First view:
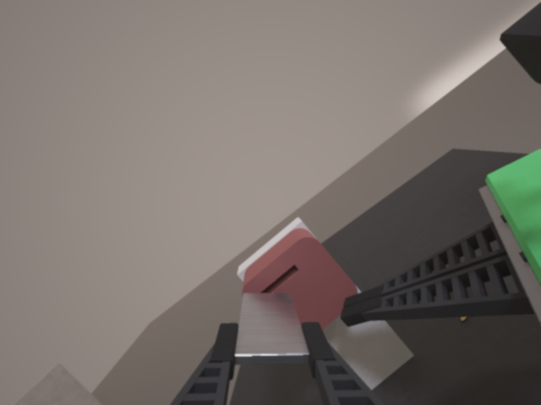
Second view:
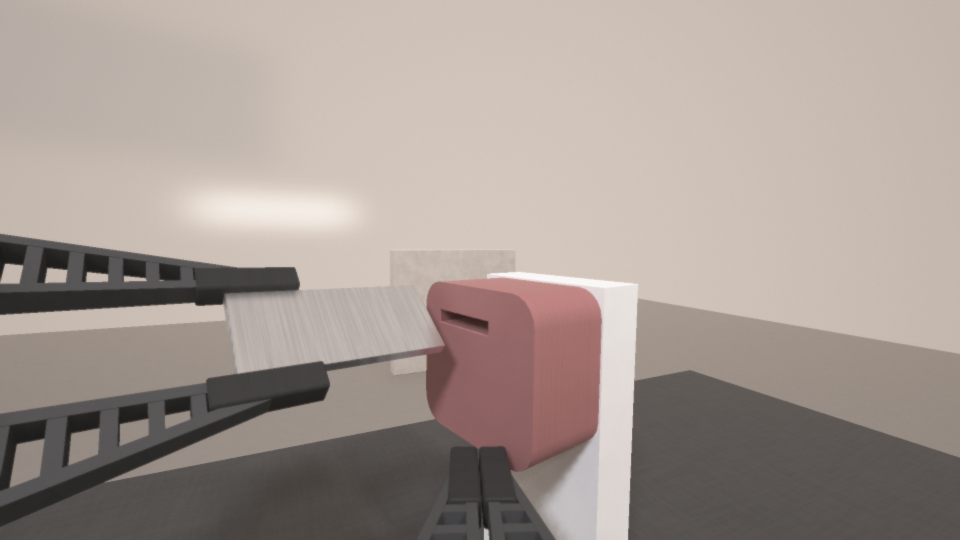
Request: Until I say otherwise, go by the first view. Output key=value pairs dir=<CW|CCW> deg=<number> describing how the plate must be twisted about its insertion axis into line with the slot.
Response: dir=CCW deg=41
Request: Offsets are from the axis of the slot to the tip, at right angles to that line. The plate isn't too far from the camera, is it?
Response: Yes, it is.
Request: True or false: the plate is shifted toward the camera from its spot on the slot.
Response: False
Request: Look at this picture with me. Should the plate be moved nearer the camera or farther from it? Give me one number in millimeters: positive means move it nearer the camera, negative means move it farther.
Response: +5 mm
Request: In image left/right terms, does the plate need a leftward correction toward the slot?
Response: No
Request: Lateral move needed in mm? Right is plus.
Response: 10 mm
